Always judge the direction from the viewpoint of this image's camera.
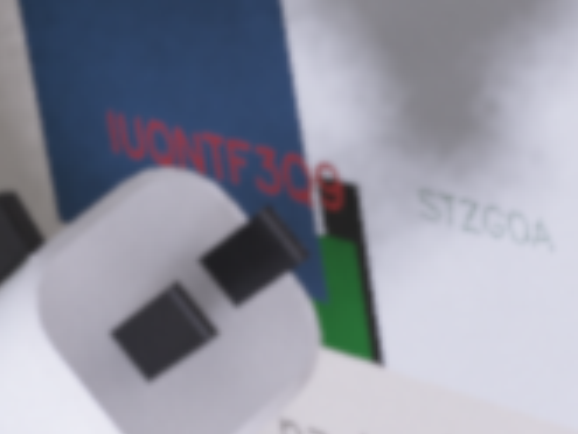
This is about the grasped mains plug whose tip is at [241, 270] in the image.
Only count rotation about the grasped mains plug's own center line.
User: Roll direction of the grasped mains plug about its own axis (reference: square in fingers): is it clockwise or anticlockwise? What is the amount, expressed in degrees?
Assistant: 7 degrees anticlockwise

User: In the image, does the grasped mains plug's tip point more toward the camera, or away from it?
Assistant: toward
